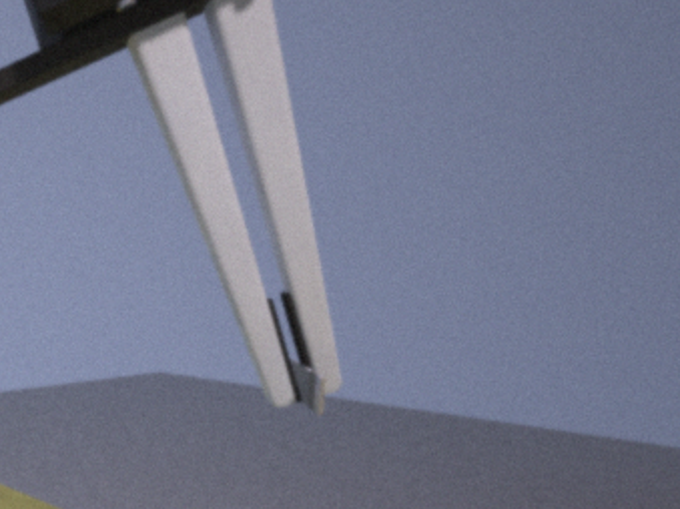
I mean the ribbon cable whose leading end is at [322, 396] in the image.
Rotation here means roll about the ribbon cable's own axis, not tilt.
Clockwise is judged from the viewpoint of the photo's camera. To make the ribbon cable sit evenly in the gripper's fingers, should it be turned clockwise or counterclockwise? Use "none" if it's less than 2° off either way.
Counterclockwise
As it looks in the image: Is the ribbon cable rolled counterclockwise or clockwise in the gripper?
Clockwise
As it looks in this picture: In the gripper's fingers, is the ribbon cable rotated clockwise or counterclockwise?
Clockwise
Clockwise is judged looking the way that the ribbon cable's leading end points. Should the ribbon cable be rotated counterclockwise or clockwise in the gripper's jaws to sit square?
Clockwise
